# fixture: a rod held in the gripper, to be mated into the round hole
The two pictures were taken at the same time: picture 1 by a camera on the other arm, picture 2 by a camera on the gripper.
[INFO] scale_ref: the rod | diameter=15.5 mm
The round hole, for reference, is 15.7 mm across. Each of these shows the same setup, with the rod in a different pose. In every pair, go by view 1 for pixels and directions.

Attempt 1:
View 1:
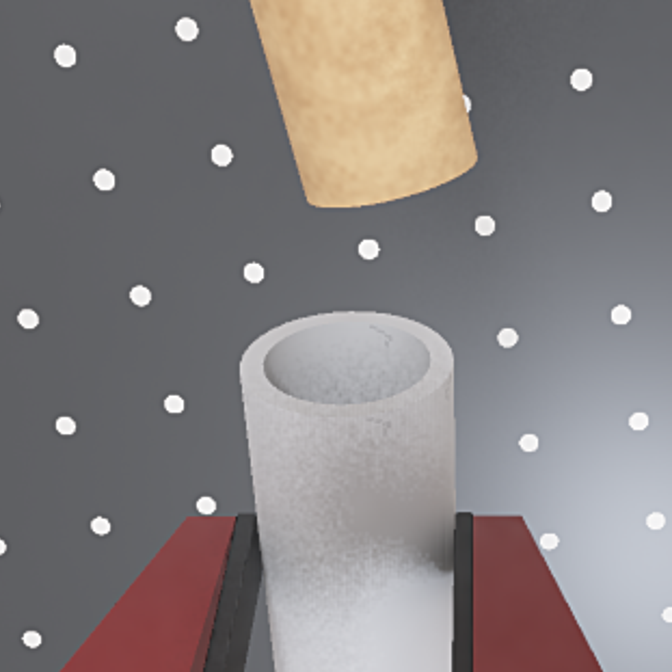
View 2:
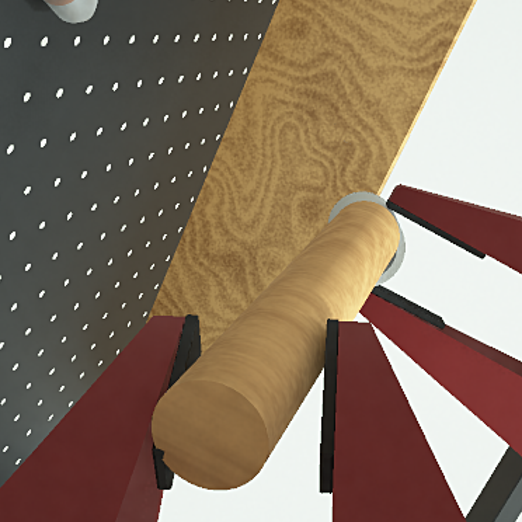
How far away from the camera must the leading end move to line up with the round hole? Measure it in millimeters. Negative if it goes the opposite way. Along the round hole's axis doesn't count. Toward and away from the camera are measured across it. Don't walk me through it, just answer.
-2.3
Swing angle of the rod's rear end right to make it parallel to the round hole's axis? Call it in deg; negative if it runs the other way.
12
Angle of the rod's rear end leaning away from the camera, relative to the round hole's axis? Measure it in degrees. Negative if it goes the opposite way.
9
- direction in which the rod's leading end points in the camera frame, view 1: [0.22, 0.86, 0.47]
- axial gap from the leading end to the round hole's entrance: 17.1 mm

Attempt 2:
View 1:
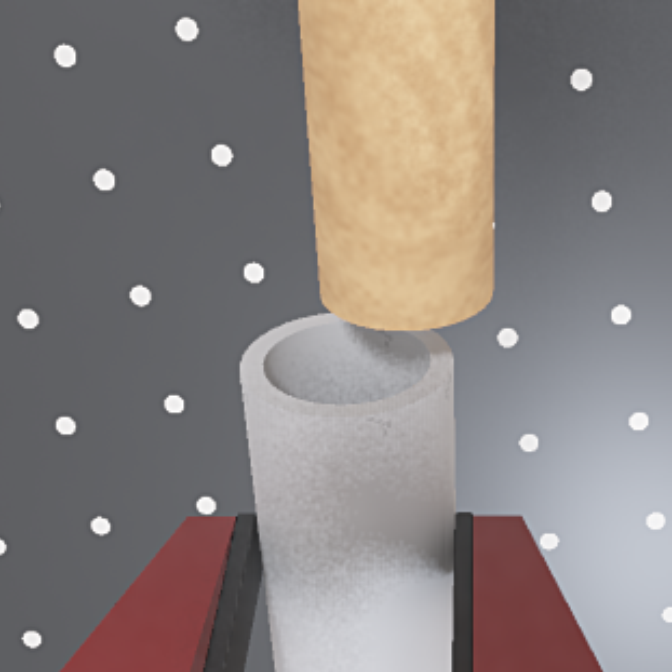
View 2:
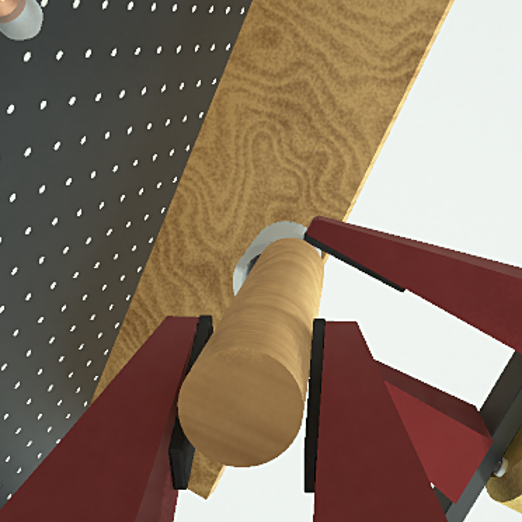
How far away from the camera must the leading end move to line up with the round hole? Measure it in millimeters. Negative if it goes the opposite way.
2.2
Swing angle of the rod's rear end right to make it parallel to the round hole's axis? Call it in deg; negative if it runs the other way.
0
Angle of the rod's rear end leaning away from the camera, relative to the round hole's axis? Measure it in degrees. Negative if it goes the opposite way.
0
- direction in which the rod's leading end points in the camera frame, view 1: [0.00, 0.81, 0.59]
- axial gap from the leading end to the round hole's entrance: 8.3 mm

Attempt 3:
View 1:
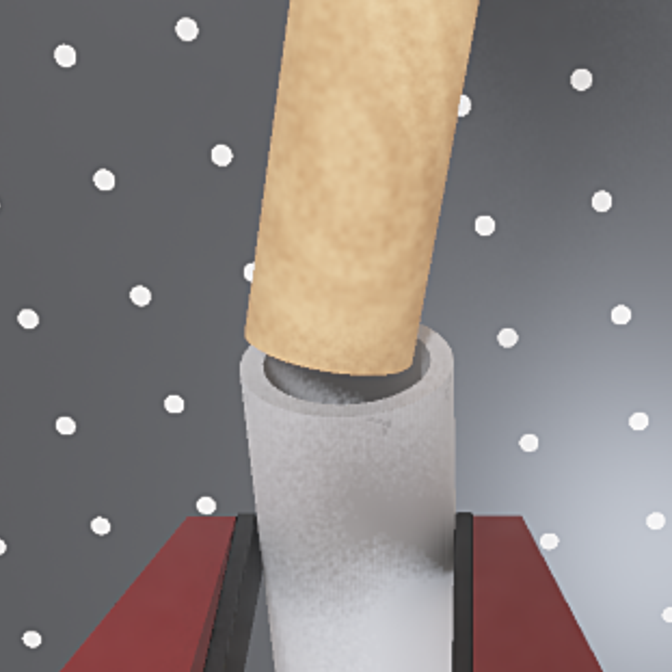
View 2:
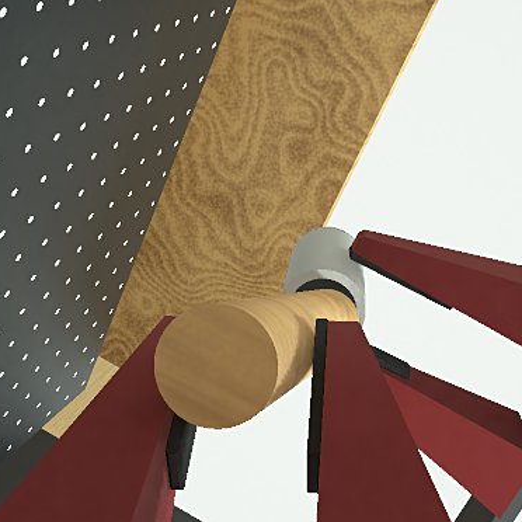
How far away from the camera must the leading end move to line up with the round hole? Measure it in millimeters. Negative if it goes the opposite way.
1.5
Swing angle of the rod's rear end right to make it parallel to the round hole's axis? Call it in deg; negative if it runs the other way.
-13
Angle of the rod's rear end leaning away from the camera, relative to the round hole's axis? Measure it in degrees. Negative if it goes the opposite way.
12
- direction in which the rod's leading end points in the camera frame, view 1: [-0.20, 0.91, 0.37]
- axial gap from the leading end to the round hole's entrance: 2.5 mm
